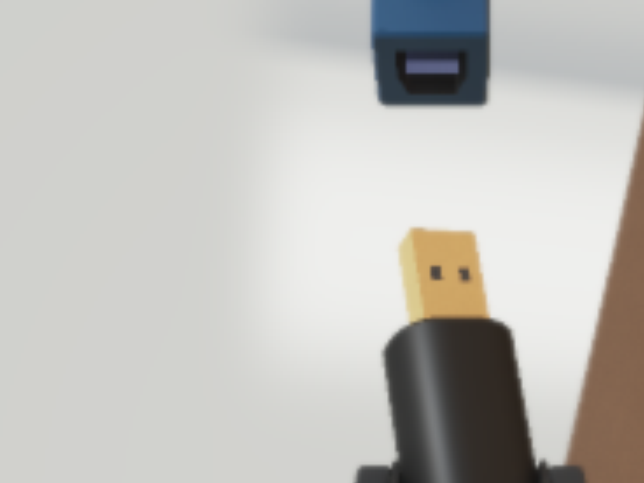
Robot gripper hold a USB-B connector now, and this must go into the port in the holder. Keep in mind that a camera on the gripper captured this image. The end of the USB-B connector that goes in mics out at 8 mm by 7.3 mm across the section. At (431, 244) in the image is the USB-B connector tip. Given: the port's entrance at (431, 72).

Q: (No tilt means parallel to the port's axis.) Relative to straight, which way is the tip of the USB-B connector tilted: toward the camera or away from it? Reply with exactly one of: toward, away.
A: toward
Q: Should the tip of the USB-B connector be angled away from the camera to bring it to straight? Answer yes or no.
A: yes
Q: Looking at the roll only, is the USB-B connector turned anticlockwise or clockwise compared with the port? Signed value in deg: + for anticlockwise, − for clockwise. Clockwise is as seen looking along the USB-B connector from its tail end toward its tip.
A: -22
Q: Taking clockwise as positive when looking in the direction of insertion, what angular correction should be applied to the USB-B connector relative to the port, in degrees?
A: -22°
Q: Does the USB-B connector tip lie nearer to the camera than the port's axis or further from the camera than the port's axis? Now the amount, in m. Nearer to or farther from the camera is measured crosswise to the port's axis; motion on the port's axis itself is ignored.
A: further, 0.0013 m
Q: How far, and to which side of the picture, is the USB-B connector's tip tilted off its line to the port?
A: 9° to the left
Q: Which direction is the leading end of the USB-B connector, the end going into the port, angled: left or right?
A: left
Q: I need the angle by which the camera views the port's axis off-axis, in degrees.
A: 51°
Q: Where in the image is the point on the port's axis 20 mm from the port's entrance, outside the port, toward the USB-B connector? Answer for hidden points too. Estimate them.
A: (431, 217)
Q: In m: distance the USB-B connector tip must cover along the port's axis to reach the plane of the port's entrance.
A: 0.0228 m
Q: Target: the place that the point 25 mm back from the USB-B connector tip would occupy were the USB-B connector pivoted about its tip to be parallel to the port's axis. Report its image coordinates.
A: (430, 446)
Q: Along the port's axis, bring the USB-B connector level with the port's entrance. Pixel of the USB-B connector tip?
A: (432, 79)
